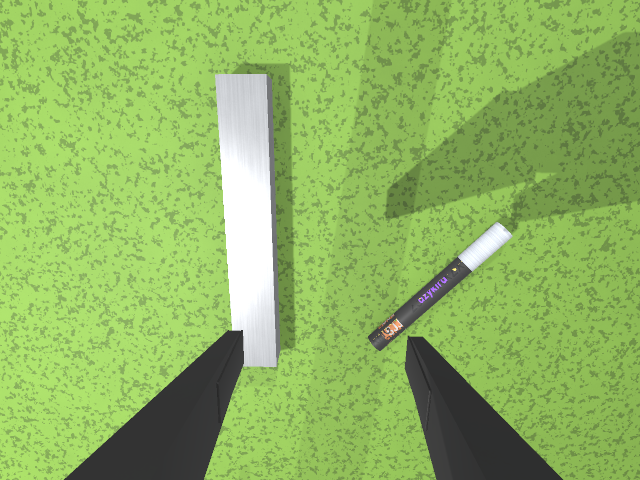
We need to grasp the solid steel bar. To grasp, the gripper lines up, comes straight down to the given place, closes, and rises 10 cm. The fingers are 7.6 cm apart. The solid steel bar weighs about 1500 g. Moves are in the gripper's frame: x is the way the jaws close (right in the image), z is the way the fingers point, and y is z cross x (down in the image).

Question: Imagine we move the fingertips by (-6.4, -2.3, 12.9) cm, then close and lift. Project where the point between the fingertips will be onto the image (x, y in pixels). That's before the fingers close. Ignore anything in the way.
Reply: (246, 232)

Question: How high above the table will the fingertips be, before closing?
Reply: 1.2 cm

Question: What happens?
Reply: It's held firmly, and lifts cleanly.

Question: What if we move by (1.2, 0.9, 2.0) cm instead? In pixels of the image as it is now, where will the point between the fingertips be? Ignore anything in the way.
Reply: (347, 345)

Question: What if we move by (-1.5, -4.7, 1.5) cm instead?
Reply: (295, 243)
